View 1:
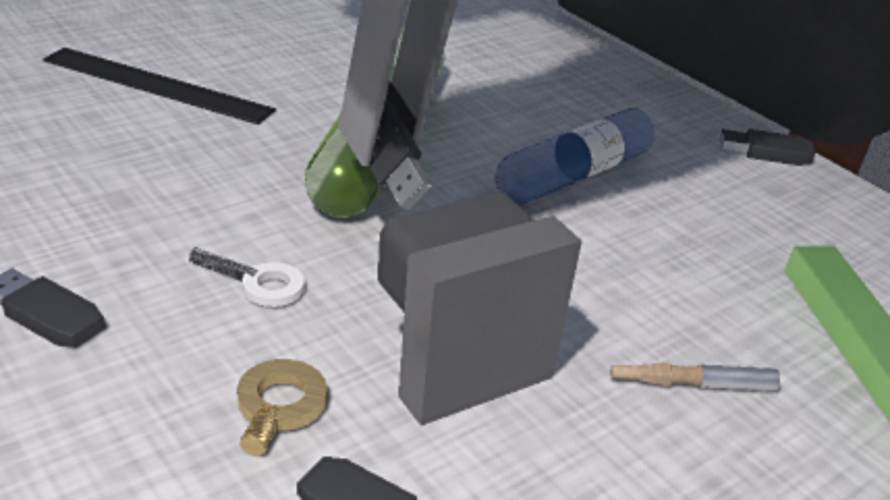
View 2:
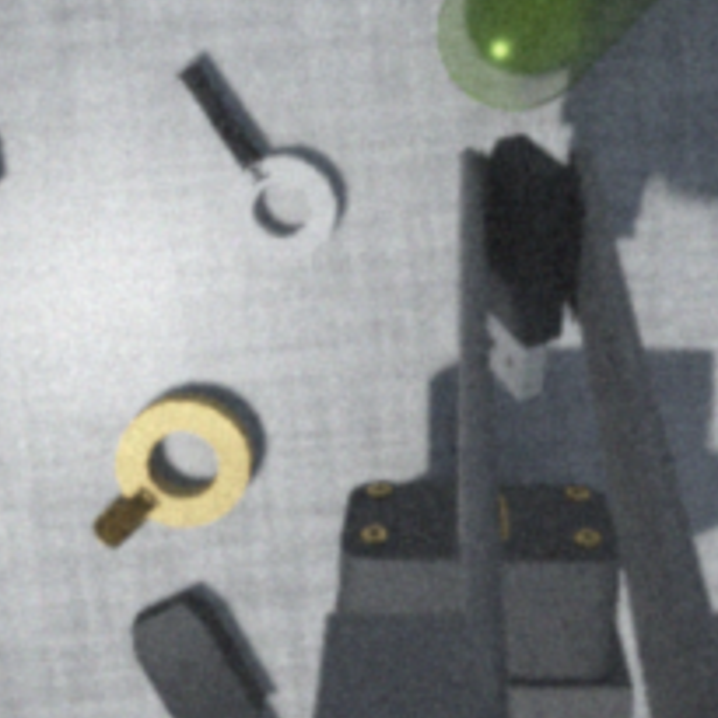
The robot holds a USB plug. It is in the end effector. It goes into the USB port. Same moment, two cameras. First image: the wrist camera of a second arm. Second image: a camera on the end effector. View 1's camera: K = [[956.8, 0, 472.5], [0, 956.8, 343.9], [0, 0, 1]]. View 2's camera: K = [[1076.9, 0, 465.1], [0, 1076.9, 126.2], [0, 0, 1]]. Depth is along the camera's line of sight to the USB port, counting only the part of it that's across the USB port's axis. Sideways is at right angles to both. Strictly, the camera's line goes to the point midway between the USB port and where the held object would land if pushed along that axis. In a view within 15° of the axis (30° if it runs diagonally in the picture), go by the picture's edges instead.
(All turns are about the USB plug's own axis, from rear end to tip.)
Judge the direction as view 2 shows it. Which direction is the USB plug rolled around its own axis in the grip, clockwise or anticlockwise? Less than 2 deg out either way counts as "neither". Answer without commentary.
anticlockwise
